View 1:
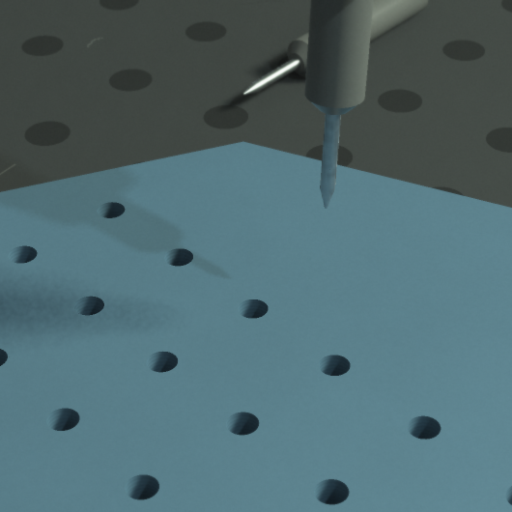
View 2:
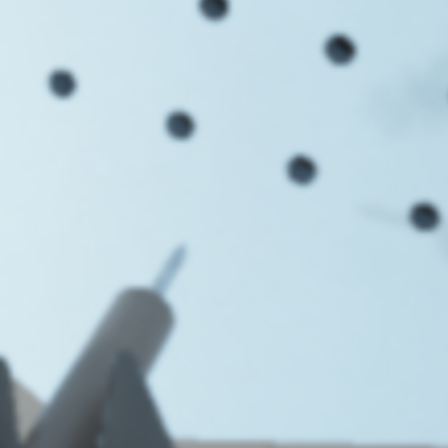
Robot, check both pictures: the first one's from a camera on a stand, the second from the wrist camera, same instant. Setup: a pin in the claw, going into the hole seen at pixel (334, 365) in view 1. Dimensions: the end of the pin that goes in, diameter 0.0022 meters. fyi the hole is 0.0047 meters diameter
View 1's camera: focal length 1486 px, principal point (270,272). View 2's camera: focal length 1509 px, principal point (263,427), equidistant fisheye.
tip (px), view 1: (325,208)
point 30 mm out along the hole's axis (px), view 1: (336,197)
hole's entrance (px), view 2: (180,125)
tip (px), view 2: (185,243)
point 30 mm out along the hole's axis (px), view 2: (107,198)
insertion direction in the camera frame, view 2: [0.24, -0.46, 0.85]
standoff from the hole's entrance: 2.03 cm
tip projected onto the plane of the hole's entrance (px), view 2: (227,190)
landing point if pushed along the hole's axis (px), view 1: (324,316)

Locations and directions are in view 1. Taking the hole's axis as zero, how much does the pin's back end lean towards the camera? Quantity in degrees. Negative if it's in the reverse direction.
-6

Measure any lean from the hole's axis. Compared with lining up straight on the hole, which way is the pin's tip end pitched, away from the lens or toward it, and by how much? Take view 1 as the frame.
Toward the lens, 6°

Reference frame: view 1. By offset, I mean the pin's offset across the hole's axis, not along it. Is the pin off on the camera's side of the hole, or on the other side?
the other side

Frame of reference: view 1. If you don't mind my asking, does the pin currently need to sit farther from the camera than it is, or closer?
closer

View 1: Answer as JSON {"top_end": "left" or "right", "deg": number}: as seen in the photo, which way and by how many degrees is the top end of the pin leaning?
{"top_end": "right", "deg": 3}

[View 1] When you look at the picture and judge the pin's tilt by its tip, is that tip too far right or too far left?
The tip is too far left.
